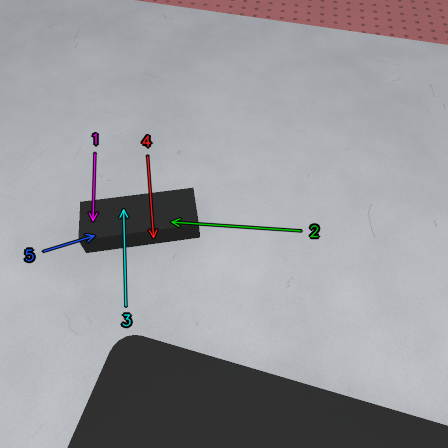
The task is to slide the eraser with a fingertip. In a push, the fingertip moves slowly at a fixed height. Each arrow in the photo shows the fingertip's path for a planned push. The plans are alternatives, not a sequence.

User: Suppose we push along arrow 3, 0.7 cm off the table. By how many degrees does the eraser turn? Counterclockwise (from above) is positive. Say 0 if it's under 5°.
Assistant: -39

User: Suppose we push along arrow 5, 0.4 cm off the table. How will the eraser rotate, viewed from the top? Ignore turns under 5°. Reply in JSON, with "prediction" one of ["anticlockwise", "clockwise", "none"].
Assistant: {"prediction": "none"}
